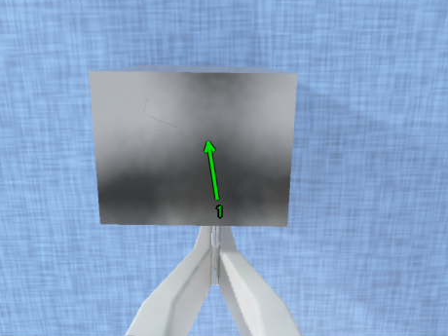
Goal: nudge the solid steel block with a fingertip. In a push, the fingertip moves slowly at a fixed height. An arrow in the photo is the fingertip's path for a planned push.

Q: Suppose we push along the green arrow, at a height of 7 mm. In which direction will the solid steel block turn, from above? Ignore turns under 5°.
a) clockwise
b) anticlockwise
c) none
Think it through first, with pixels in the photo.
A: The push goes from [217, 198] to [208, 143].
In the photo, it goes mostly up.
The center of mass is at [199, 129]. Projected to the push's height, it's at [202, 117].
The push's line passes through the center of mass.
Pushing up, through the center of mass, slides it with almost no turn.
Answer: c
